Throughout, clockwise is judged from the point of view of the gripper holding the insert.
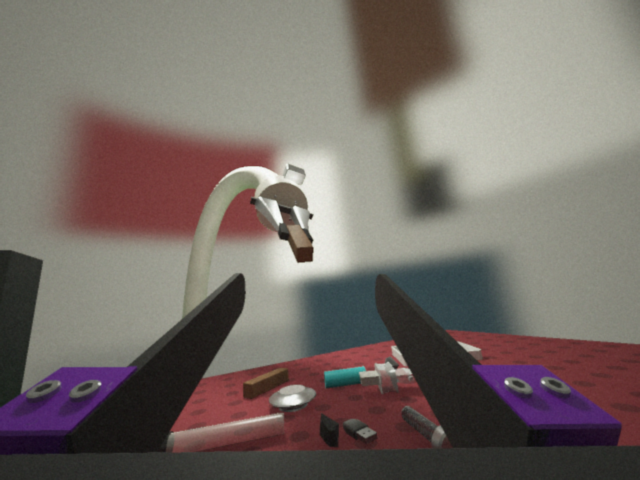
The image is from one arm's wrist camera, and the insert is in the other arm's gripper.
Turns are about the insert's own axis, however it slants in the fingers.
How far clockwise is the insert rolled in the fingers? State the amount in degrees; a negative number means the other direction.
17
